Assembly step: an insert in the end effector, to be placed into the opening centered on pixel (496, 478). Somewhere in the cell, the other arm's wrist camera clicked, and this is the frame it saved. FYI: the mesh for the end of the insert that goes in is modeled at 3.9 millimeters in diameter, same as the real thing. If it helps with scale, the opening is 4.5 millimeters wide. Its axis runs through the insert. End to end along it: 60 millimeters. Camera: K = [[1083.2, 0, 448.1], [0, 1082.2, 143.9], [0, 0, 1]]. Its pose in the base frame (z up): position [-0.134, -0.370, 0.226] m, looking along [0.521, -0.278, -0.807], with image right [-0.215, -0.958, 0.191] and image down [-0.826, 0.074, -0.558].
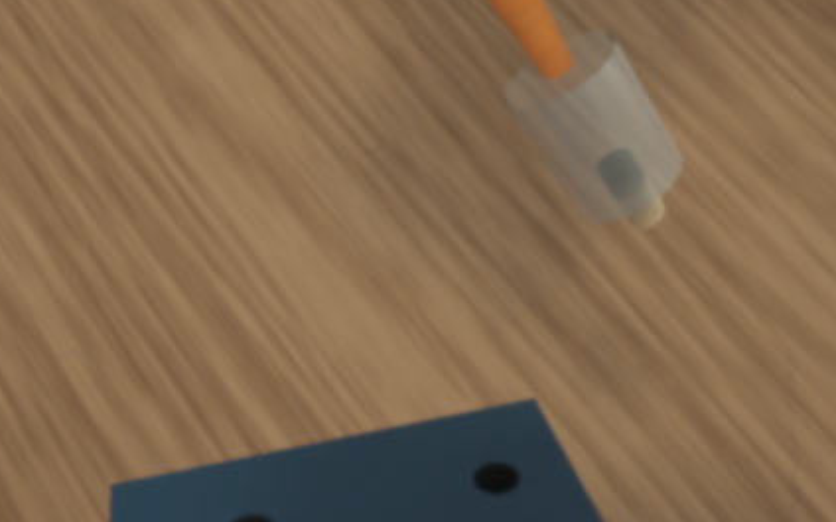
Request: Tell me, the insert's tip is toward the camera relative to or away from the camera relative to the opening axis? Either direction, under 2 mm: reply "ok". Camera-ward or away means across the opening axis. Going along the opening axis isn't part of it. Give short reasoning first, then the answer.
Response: Tip at [648, 217], opening at [496, 478]
Gap along the axis ≈ 17.1 mm
Pushed straight in, it lands at [645, 353]
Its miss has a component of 127.1 px away from the camera
Scale that way ≈ 5.97 px/mm
Offset = 127.1 / 5.97 = 21.3 mm
Answer: away

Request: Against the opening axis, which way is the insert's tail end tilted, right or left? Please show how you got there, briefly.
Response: Tip at [648, 217]
20 mm back along its center line: [557, 67]
If it were straight, that would be at [652, 35]
The difference has a component of 95.1 px left
At about 10.28 px/mm, that's 95.1 / 10.28 = 9.3 mm
Its tail end leans asin(9.3 / 20) = 28° that way, so its tip points right
Answer: left

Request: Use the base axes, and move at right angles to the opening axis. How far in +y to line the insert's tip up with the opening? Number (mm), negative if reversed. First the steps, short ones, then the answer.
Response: Move right ≈ -15.3 mm, along [-0.27, -0.92, 0.29]
Move away from the camera ≈ -21.3 mm, along [0.78, -0.38, -0.50]
y: -15.3 × -0.92 + -21.3 × -0.38 = 22.2 mm
Answer: 22.2

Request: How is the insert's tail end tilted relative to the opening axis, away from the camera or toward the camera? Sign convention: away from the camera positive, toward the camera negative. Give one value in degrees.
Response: -8

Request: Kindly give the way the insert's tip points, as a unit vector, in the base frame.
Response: [-0.53, -0.55, -0.65]

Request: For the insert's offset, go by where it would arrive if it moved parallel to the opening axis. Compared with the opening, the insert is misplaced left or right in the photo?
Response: Right

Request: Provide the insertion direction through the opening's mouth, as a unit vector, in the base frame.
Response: [-0.57, -0.09, -0.82]

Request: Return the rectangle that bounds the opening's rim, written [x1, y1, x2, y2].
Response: [473, 462, 519, 494]

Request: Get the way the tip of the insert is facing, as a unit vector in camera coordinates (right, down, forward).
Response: [0.52, 0.76, 0.40]

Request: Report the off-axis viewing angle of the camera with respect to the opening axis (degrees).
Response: 50 deg
